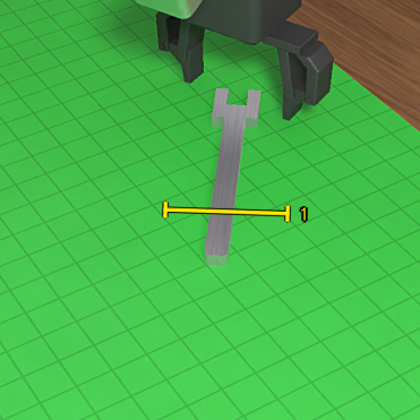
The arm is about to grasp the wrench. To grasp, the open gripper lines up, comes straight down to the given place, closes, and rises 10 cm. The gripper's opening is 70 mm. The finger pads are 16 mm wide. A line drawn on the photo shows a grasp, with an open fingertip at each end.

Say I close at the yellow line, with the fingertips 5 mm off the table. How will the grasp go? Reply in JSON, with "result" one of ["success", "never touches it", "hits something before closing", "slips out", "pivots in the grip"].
{"result": "success"}
